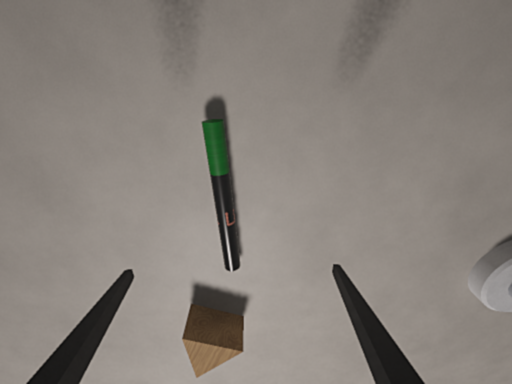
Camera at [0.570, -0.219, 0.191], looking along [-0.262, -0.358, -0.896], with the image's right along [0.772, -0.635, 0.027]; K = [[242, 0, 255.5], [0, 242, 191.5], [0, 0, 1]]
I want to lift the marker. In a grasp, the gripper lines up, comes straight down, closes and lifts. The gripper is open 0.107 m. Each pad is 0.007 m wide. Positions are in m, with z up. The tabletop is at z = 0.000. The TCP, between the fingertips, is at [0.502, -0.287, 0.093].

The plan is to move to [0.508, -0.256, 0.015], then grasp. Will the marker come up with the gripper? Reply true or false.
false

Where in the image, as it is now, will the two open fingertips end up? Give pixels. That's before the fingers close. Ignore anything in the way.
[149, 171] and [287, 168]

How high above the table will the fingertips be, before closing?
0.015 m
